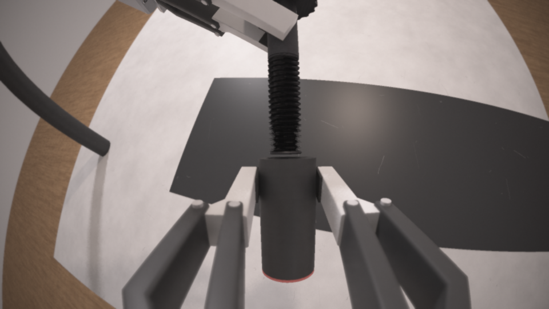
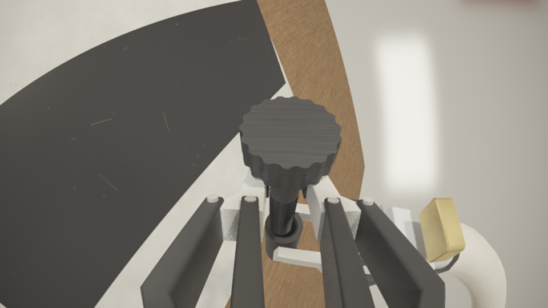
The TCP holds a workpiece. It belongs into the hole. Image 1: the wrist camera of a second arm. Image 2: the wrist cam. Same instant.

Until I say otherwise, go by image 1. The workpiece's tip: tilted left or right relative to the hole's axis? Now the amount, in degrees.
0.0°
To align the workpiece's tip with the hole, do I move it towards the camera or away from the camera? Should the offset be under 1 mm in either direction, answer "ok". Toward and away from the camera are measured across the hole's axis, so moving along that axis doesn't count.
Towards
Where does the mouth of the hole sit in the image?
[287, 157]
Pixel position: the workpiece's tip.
[285, 153]
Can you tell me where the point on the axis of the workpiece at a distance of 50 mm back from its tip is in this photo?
[283, 71]
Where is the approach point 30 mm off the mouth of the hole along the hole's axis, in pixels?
[286, 106]
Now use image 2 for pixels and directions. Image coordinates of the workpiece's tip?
[280, 224]
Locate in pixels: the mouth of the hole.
[283, 225]
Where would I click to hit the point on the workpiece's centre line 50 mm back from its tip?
[283, 196]
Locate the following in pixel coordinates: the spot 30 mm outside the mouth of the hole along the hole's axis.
[286, 210]
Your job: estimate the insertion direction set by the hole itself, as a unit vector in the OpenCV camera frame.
[-0.02, 0.64, 0.77]
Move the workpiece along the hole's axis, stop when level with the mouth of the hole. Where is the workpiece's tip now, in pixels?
[280, 225]
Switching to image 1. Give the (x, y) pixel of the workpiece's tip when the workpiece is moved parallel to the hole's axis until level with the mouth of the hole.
[285, 157]
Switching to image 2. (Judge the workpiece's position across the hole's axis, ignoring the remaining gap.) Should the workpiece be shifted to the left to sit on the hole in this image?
No
